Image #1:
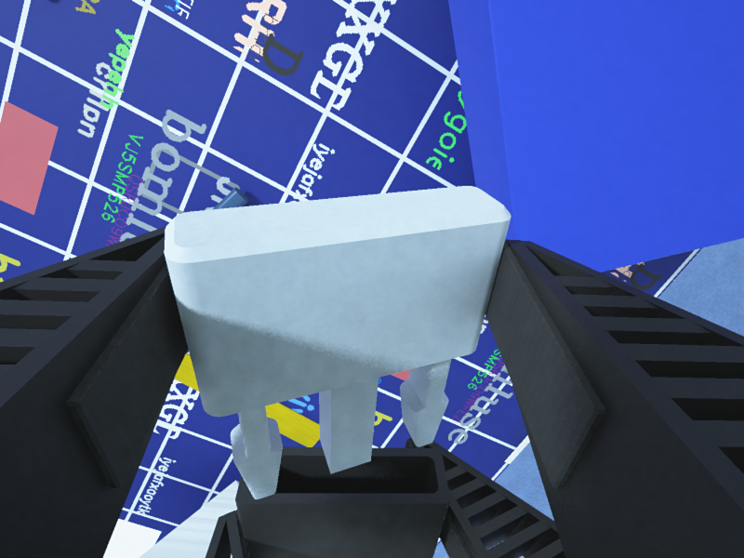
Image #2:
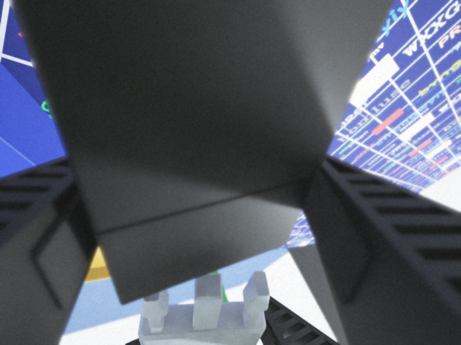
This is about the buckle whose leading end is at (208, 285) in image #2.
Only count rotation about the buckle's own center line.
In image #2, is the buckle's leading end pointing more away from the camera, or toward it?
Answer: toward
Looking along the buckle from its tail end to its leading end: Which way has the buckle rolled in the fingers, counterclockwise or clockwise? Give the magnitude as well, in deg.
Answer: 20° counterclockwise
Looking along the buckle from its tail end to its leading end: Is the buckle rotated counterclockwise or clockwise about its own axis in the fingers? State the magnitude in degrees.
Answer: 20° counterclockwise
